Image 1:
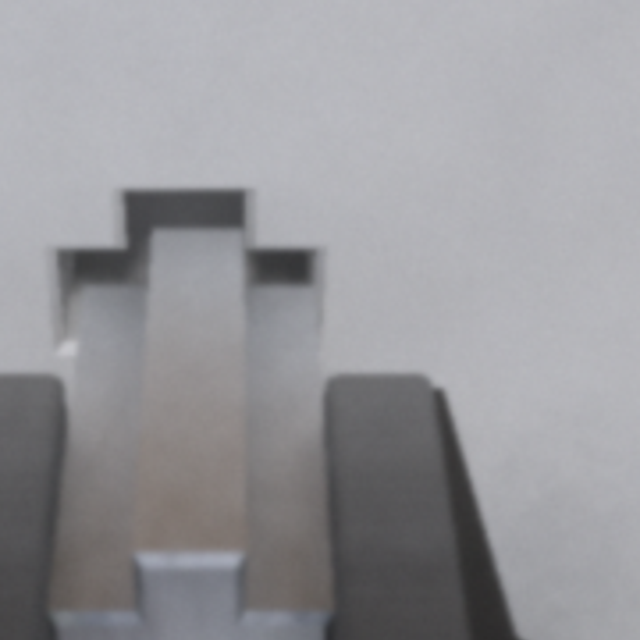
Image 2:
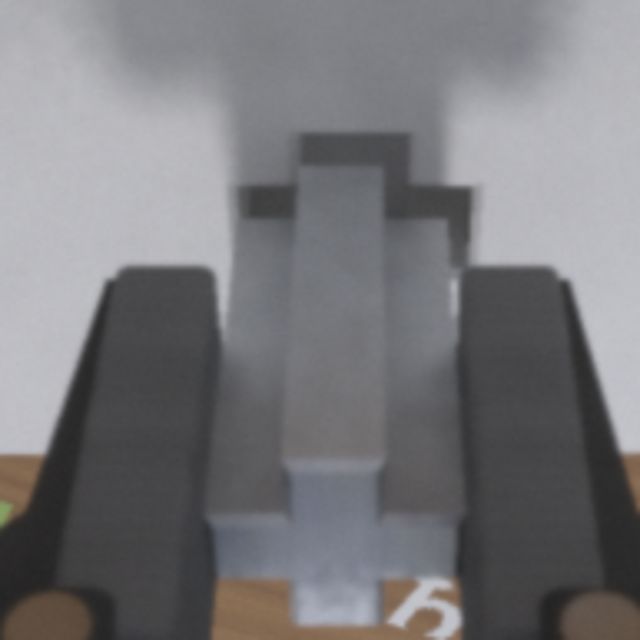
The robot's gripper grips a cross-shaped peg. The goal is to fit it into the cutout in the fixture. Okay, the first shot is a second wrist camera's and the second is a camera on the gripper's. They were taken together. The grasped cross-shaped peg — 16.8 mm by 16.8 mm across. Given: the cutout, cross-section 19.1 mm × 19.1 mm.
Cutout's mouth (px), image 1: (186, 302)
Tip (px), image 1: (199, 316)
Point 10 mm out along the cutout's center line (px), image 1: (183, 391)
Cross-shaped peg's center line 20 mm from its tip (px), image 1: (195, 510)
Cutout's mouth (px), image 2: (355, 233)
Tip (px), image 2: (342, 245)
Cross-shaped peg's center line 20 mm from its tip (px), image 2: (338, 422)
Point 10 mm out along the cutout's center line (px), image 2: (354, 315)
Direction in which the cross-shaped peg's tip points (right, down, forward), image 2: [0.00, -0.67, 0.74]
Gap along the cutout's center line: 2 mm
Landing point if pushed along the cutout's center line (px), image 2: (342, 233)
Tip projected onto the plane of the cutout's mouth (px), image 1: (200, 303)
